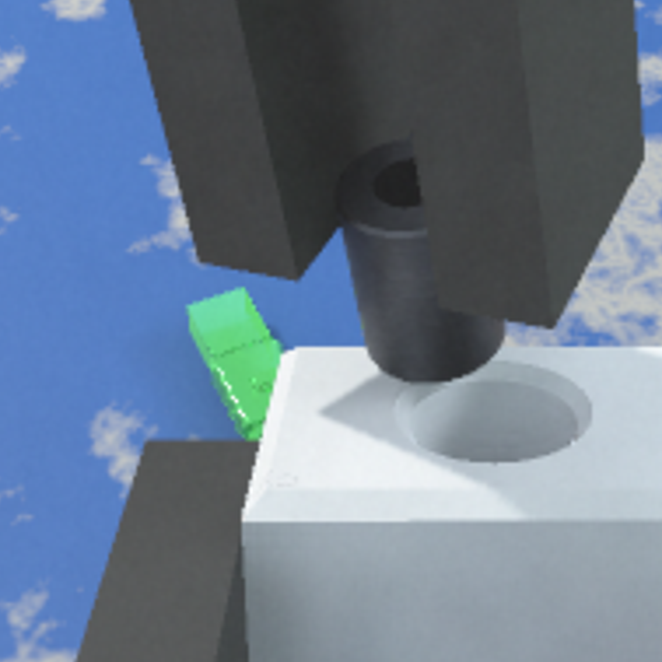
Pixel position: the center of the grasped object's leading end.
(435, 330)
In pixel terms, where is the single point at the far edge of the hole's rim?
(492, 367)
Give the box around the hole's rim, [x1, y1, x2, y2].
[409, 368, 577, 454]
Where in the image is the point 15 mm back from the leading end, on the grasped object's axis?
(414, 207)
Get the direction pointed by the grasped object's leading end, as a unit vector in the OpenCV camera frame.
[0.10, 0.80, 0.59]
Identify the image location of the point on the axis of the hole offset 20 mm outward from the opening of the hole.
(494, 195)
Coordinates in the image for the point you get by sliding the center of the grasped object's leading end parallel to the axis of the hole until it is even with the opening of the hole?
(435, 357)
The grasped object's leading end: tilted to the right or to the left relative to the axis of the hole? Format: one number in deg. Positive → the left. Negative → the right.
-6.1
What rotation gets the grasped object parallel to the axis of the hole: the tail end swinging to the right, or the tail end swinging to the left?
Right
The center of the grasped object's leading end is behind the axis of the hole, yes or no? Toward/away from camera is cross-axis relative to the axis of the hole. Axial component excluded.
Yes
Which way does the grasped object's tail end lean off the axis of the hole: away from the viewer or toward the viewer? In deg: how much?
Toward, 18.1°
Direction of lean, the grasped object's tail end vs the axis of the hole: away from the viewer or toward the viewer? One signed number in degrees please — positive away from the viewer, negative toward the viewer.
-18.1
